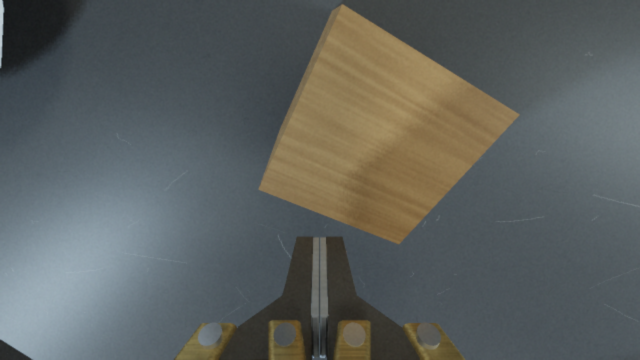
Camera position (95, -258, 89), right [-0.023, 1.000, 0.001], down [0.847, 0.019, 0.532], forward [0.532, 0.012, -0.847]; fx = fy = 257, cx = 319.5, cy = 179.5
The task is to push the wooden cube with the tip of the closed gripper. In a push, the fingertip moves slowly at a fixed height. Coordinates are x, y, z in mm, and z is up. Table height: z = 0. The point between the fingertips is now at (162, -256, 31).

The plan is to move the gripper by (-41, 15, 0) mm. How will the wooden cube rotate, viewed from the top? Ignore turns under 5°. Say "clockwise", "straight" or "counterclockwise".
counterclockwise

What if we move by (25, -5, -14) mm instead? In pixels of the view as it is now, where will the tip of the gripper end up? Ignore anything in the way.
(306, 272)

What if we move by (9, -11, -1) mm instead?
(287, 274)

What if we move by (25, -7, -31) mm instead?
(304, 243)

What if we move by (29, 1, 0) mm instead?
(319, 309)

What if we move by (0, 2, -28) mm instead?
(323, 206)
